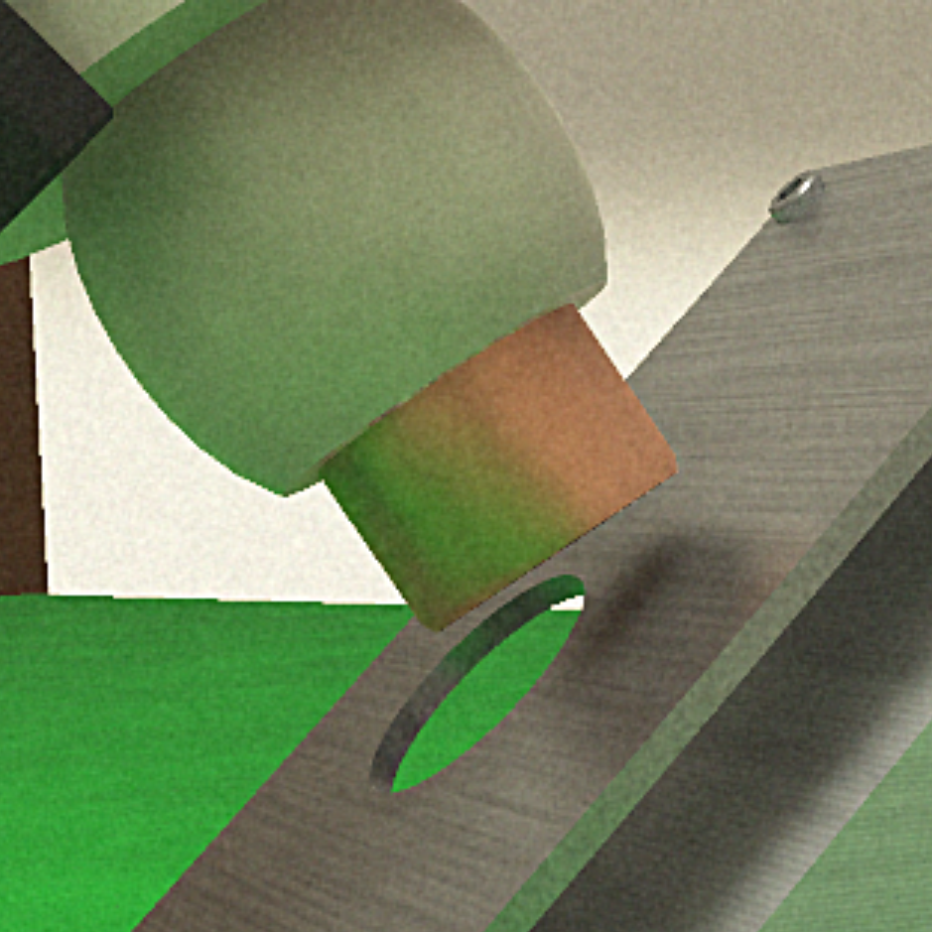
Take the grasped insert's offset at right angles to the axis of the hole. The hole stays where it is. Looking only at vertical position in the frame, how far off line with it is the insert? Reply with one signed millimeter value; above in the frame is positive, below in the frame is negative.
+12.5 mm
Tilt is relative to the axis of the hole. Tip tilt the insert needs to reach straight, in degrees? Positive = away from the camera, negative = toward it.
+16°
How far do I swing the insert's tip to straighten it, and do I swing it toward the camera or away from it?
16°, away from the camera
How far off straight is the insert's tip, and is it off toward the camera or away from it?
16°, toward the camera
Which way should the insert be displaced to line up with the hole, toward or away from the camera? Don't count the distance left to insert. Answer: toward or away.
away
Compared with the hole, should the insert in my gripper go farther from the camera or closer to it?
It should go farther from the camera.
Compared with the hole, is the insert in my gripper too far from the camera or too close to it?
It's too close to the camera.
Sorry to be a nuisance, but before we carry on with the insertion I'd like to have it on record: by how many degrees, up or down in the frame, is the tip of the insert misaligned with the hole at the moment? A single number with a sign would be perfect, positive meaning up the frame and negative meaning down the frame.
-11°
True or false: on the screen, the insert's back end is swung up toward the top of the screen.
True
